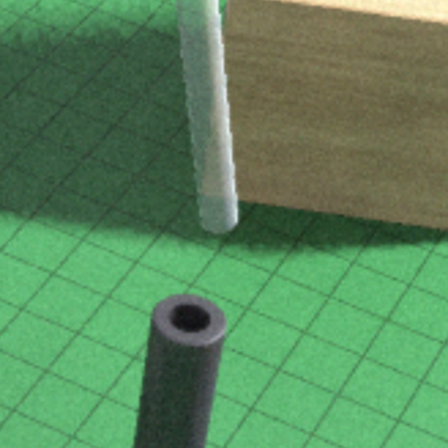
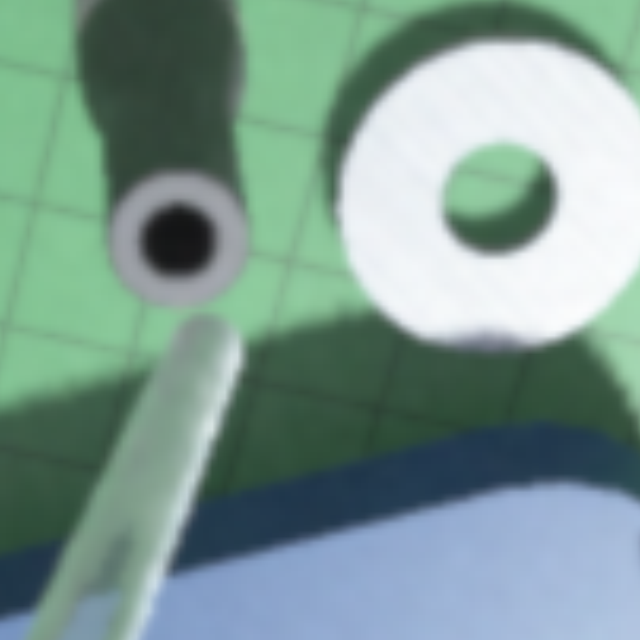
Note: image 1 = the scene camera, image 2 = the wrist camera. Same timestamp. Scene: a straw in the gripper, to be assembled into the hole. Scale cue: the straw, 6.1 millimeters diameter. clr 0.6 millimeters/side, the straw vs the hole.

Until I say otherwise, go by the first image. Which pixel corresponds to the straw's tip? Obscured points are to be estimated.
(219, 219)
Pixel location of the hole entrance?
(189, 317)
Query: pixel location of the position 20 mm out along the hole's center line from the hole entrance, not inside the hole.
(203, 227)
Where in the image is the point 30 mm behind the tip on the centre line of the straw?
(204, 76)
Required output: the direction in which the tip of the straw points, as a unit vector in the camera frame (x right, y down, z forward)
[0.12, 0.67, 0.73]
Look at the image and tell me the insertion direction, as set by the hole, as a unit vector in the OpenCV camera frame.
[-0.08, 0.72, 0.68]
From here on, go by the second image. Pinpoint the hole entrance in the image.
(178, 241)
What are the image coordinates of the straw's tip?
(205, 348)
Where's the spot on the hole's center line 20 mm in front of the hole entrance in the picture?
(186, 320)
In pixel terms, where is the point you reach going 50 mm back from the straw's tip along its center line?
(150, 479)
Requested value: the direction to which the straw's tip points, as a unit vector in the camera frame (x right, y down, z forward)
[0.12, -0.37, 0.92]
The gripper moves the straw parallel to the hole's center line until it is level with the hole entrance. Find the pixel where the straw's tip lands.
(196, 264)
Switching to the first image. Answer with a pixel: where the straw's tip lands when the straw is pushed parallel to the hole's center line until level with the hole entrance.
(203, 314)
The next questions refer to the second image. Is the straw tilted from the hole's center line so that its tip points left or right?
Right
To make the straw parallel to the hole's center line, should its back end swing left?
No
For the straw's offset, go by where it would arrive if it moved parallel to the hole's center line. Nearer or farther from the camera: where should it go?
nearer
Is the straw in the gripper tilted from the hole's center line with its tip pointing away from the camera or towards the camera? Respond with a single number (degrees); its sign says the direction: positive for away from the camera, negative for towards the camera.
+11
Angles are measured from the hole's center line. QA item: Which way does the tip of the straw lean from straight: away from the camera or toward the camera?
The tip leans 11° away from the camera.
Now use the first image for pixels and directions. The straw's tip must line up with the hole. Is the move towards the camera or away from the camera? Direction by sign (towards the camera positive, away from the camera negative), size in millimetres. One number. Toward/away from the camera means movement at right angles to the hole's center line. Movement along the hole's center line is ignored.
+1.3
